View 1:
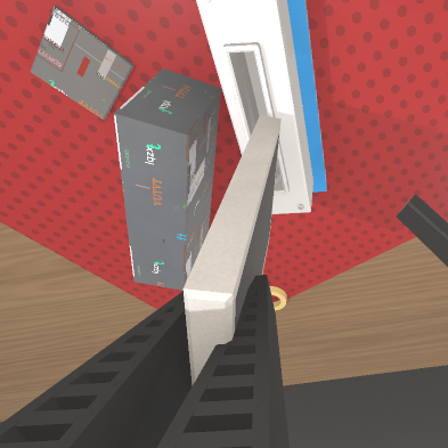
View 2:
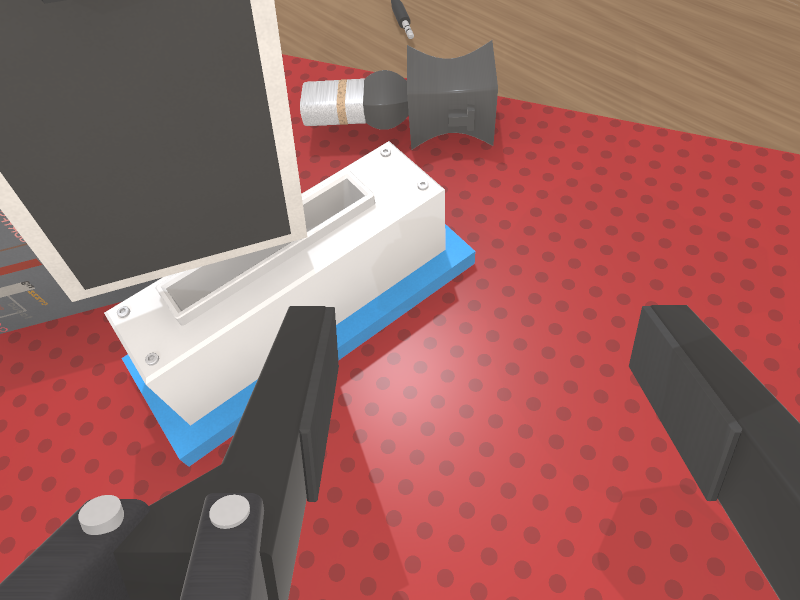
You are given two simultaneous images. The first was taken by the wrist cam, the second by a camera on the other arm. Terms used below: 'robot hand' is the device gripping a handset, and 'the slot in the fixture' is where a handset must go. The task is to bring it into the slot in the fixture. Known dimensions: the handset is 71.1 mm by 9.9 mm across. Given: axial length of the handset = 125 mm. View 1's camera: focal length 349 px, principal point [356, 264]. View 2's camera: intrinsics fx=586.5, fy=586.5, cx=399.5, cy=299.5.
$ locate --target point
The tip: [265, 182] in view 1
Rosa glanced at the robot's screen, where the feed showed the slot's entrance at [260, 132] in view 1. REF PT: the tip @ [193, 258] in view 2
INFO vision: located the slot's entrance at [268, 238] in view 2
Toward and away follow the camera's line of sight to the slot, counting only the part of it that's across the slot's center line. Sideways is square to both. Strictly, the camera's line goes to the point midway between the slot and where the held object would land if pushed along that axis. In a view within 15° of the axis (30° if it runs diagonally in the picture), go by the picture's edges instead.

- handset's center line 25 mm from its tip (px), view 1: [259, 205]
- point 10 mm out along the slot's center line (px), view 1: [257, 141]
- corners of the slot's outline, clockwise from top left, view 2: [164, 286], [346, 176], [364, 193], [179, 309]
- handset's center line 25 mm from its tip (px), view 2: [170, 203]
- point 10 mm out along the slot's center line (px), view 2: [260, 219]
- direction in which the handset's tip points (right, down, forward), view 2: [-0.04, 0.55, 0.83]
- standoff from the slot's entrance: 9.1 mm
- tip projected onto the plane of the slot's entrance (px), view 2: [203, 275]
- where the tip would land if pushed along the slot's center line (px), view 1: [267, 173]
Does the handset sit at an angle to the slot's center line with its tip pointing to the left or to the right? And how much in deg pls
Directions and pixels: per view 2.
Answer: left, 7°
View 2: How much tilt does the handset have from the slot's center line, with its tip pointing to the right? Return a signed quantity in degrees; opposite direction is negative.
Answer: -7
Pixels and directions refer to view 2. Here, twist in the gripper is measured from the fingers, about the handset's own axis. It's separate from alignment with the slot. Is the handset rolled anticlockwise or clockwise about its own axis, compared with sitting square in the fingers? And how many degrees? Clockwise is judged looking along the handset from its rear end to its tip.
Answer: clockwise, 16°
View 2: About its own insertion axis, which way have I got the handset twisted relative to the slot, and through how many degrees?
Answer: Clockwise, through 16 degrees.
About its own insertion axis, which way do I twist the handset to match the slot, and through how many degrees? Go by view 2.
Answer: Counterclockwise, through 16 degrees.
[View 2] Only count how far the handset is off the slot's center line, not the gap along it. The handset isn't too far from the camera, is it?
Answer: No, it isn't.
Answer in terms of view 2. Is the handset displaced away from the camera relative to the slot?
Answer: No
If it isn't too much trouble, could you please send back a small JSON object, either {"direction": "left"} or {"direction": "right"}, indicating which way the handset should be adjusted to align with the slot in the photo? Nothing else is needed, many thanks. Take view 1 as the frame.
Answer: {"direction": "left"}
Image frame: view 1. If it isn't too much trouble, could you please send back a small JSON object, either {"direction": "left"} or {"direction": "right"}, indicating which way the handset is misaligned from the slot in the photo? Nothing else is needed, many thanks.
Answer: {"direction": "right"}
